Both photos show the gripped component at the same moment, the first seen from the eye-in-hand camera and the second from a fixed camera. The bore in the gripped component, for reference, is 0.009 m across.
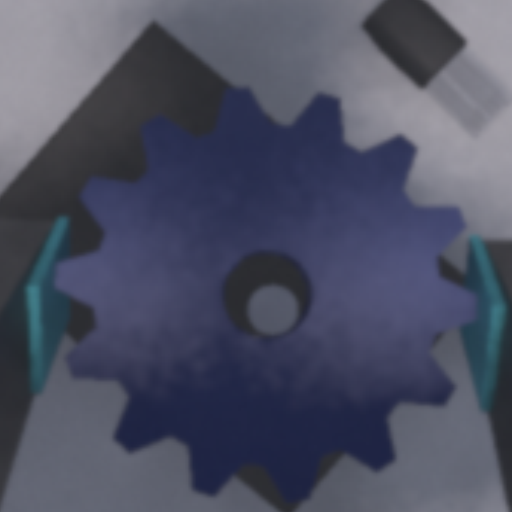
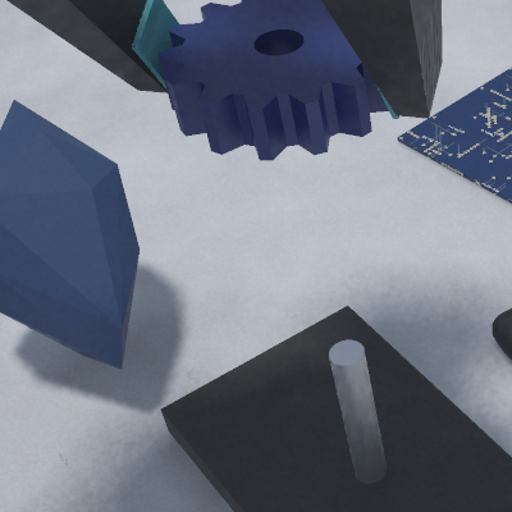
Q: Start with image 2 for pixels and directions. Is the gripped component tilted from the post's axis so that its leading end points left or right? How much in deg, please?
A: left, 1°
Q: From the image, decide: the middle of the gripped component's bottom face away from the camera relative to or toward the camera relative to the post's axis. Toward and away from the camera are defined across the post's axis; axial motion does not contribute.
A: away
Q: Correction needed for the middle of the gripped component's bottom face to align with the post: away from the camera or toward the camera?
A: toward
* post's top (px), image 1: (272, 310)
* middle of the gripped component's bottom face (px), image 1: (265, 295)
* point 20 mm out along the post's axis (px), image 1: (274, 310)
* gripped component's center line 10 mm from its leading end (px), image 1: (267, 294)
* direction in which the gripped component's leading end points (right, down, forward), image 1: [0.00, 0.26, 0.96]
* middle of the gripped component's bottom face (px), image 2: (288, 92)
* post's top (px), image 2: (346, 352)
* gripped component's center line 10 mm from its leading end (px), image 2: (279, 46)
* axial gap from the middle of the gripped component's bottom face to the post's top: 68.5 mm
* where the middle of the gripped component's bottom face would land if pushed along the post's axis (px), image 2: (341, 345)
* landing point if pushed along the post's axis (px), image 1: (262, 298)
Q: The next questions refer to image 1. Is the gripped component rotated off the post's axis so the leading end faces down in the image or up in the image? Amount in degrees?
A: 0°
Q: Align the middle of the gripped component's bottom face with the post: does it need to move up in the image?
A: no
